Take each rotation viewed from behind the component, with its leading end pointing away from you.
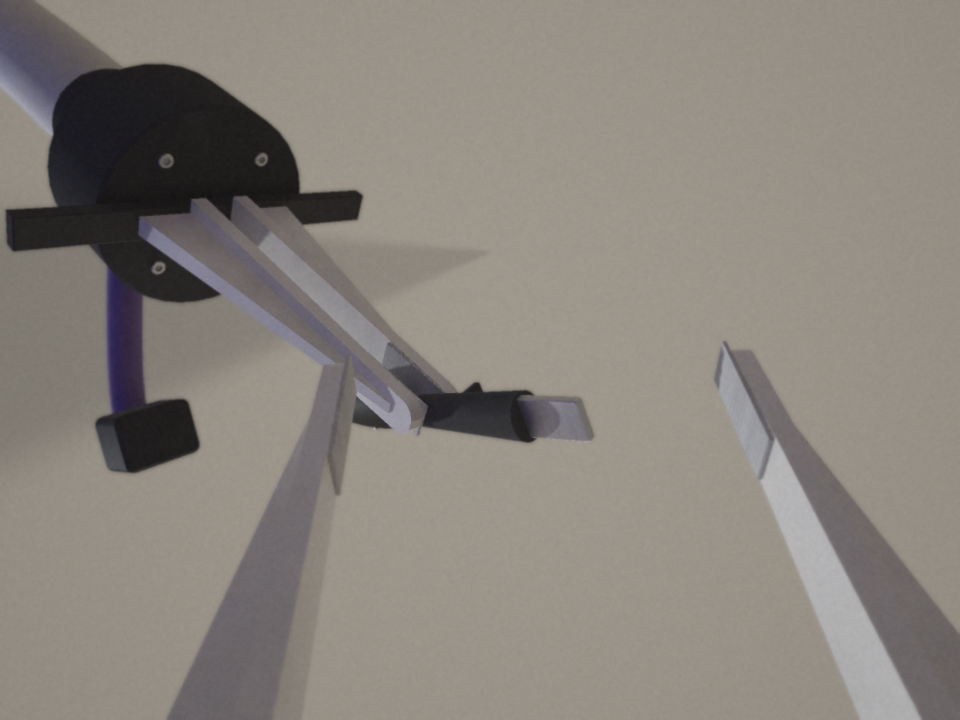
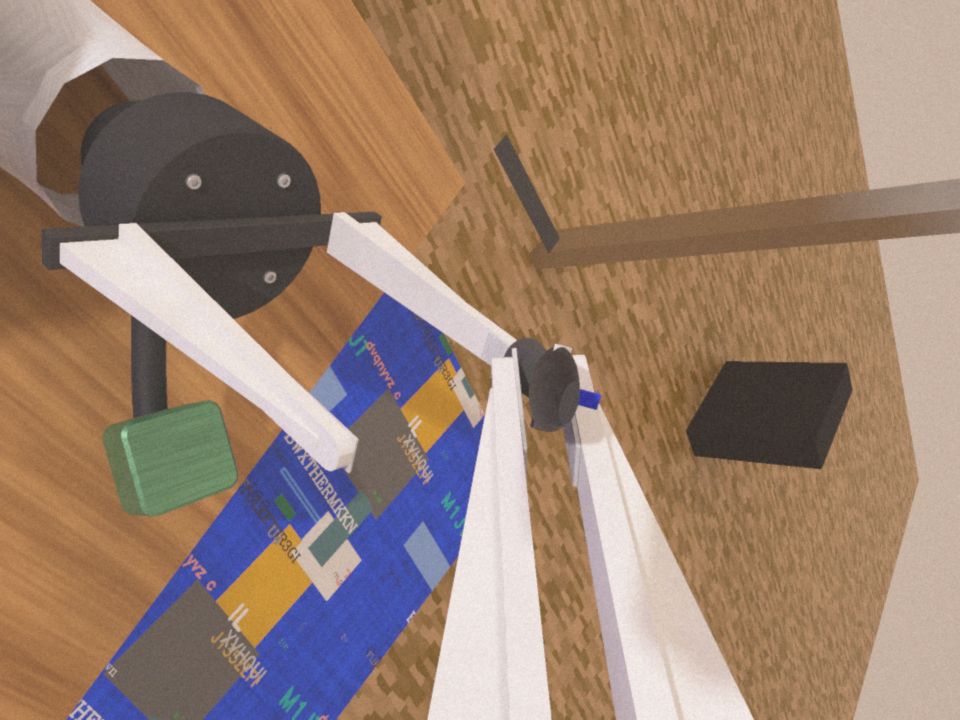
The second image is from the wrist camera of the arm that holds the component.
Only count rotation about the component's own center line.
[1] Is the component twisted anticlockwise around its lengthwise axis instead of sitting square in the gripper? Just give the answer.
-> No

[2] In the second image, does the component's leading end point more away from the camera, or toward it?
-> Away
